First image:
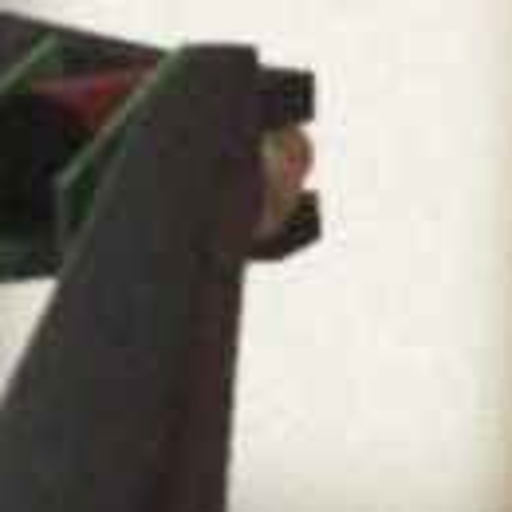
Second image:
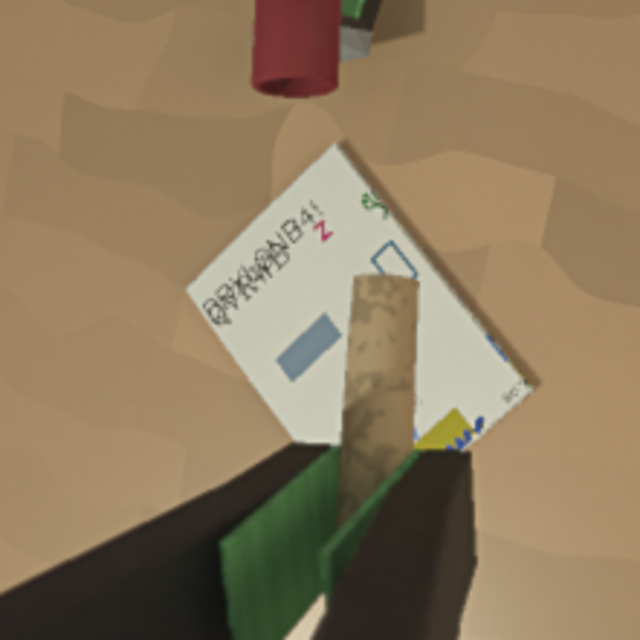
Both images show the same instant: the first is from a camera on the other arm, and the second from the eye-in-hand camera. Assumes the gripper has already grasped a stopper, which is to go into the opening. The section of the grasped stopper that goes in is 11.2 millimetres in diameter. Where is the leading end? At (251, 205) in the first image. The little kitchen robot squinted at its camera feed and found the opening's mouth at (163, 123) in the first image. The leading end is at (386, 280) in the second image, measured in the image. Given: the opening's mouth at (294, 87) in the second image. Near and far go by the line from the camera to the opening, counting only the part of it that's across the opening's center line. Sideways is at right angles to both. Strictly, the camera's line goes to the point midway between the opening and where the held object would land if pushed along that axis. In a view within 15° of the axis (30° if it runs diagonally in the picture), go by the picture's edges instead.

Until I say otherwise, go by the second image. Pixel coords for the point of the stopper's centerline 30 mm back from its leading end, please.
(375, 477)
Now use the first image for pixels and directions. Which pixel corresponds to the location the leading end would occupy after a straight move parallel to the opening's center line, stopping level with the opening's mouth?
(198, 238)
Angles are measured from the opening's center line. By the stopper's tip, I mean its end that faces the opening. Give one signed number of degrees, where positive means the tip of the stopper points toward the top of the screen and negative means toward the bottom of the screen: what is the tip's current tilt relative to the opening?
-5
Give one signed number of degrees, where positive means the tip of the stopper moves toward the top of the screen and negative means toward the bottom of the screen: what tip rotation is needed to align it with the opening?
5
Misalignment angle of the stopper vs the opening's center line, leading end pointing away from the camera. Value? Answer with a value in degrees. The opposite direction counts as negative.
-4
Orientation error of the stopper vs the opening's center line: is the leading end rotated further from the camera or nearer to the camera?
nearer
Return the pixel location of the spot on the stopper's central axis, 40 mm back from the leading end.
(278, 159)
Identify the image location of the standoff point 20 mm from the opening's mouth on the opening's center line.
(203, 110)
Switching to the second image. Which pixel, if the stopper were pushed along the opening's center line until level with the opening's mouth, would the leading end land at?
(386, 87)
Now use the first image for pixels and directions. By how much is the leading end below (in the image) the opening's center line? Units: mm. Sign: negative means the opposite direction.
14.6
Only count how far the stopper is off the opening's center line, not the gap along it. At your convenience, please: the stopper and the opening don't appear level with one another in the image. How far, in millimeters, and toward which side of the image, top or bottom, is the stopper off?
Toward the bottom, 14.6 mm
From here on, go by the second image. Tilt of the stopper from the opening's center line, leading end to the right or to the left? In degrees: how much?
right, 5 deg
